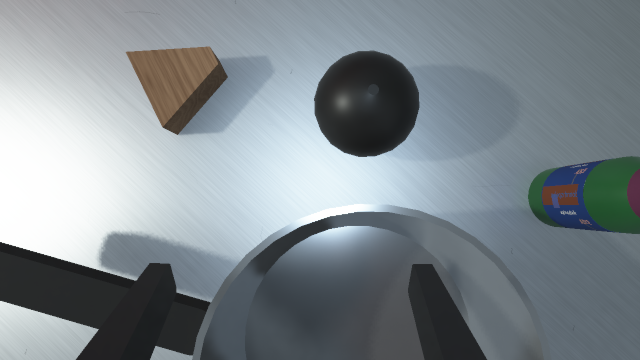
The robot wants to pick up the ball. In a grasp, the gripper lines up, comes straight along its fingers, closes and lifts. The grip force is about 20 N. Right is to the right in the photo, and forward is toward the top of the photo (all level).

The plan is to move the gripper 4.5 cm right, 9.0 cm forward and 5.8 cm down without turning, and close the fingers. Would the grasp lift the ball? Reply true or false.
true
